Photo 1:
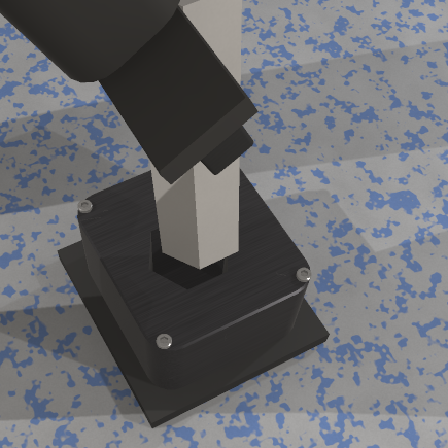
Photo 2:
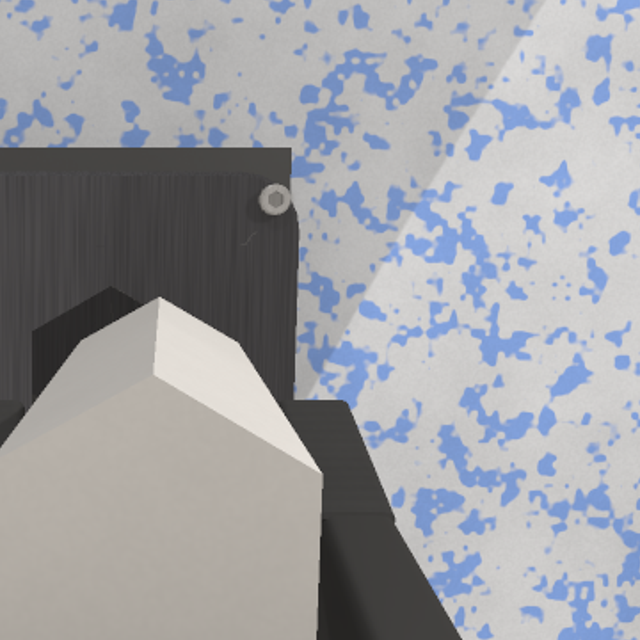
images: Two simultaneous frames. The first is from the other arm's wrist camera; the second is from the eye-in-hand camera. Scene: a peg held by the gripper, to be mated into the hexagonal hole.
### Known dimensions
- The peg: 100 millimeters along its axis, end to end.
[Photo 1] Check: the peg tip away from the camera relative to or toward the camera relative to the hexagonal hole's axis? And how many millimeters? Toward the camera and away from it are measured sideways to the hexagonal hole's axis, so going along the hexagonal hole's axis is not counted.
Toward, 6 mm

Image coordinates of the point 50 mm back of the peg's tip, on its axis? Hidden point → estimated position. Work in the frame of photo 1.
(194, 128)

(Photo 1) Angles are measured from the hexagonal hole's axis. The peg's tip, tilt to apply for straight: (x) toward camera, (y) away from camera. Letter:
y

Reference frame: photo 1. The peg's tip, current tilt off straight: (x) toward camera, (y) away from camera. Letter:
x

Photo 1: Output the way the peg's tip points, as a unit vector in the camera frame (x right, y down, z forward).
[0.06, 0.51, 0.86]

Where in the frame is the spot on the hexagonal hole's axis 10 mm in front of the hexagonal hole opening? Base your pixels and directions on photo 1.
(189, 236)

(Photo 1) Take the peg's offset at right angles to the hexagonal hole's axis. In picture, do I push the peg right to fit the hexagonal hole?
No

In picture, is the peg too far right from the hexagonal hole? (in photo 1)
Yes

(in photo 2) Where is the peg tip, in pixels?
(158, 386)

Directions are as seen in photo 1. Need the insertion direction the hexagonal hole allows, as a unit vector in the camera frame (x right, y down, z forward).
[-0.01, 0.41, 0.91]

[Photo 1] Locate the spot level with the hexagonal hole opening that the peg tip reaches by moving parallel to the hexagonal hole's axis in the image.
(198, 263)

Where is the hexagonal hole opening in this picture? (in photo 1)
(188, 251)

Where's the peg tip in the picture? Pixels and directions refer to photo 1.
(200, 235)

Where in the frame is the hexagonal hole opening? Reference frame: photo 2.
(110, 376)

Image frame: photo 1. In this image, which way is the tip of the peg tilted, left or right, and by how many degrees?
Right, 5 degrees

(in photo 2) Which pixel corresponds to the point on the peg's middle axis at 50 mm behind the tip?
(155, 442)

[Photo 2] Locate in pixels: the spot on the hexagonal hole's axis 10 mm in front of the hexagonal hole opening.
(115, 383)

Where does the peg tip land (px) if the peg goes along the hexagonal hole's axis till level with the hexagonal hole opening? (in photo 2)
(145, 372)
